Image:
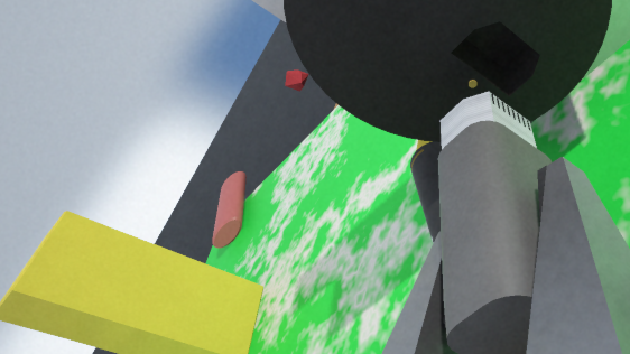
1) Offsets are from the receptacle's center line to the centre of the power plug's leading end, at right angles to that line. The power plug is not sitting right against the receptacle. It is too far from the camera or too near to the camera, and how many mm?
Too far from the camera, by 9 mm.

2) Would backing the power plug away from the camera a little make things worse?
Yes

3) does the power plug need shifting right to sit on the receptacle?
yes

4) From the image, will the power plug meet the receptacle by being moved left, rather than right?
No
